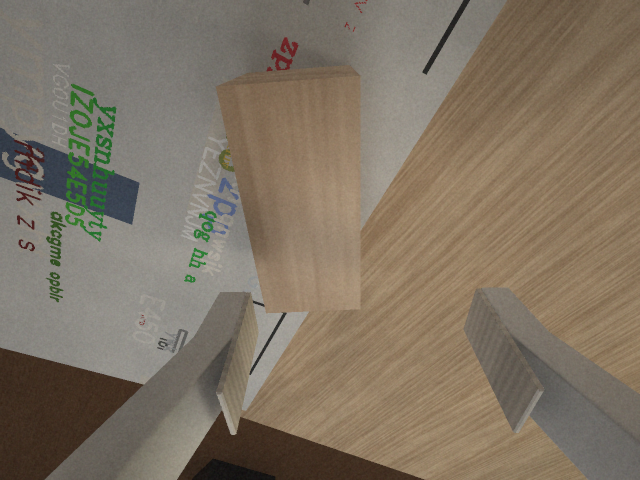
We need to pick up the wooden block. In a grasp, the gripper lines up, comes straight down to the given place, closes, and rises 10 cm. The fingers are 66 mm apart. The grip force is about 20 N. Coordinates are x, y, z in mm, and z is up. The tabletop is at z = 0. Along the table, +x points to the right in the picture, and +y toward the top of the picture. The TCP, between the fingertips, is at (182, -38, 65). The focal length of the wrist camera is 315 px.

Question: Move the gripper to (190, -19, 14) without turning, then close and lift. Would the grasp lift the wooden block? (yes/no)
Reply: no

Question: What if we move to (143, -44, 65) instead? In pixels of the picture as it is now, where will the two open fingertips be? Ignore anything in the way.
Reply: (136, 325) and (340, 322)

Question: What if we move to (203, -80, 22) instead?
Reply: (320, 310) and (455, 308)

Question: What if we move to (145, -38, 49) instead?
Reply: (159, 280) and (345, 277)

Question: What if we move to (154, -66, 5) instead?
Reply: (227, 266) and (354, 264)

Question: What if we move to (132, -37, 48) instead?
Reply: (124, 275) and (308, 271)

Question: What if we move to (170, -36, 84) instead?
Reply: (194, 362) and (453, 359)

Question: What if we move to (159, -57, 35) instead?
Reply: (218, 293) and (374, 290)
